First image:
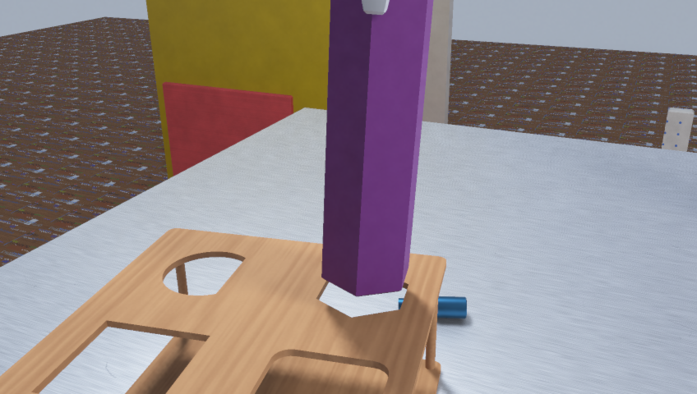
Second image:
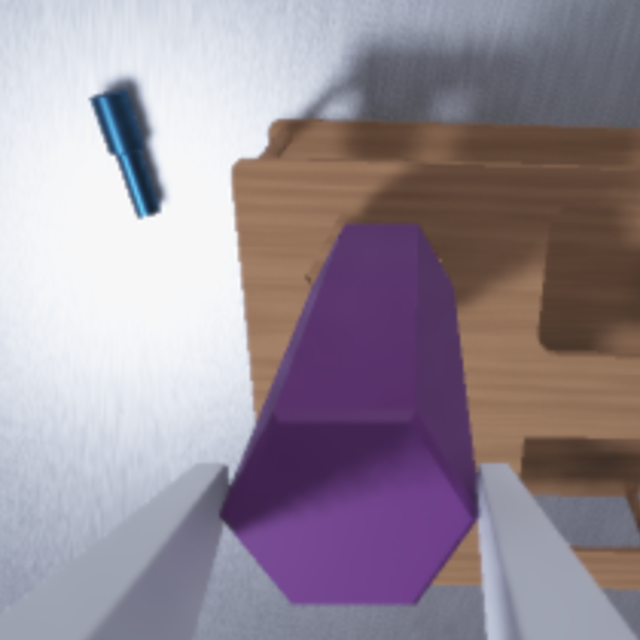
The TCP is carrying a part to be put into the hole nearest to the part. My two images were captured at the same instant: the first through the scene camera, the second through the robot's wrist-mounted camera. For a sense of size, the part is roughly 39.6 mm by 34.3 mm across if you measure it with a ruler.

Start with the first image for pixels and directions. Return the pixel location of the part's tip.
[365, 274]
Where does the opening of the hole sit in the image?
[363, 291]
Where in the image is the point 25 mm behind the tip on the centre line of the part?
[369, 222]
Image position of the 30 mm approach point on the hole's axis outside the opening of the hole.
[363, 229]
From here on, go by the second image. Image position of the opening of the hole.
[378, 279]
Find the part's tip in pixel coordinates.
[382, 285]
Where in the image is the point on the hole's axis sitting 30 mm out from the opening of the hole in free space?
[372, 318]
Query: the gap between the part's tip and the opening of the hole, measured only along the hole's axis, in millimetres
9.5 mm
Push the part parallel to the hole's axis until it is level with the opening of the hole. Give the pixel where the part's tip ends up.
[384, 274]
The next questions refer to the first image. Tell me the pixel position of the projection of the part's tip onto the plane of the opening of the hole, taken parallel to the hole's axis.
[365, 293]
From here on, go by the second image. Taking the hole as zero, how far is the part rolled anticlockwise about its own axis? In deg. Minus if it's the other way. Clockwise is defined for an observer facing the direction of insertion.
1
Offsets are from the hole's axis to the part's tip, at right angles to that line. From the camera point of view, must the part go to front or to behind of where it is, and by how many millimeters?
To behind, 1.7 mm
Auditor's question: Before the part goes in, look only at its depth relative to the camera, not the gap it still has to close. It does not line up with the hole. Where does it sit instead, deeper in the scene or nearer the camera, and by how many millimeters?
Nearer the camera, 1.7 mm
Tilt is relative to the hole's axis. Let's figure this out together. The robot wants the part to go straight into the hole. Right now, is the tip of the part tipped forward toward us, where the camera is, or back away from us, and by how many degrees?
Back away from us, 3 degrees.
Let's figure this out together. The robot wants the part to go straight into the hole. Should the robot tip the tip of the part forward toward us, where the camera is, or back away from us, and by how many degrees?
Forward toward us, 3 degrees.
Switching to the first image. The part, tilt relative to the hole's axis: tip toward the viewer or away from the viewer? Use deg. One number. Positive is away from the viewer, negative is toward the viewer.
1
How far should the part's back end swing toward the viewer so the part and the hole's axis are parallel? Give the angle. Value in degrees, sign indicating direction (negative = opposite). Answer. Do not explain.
-1
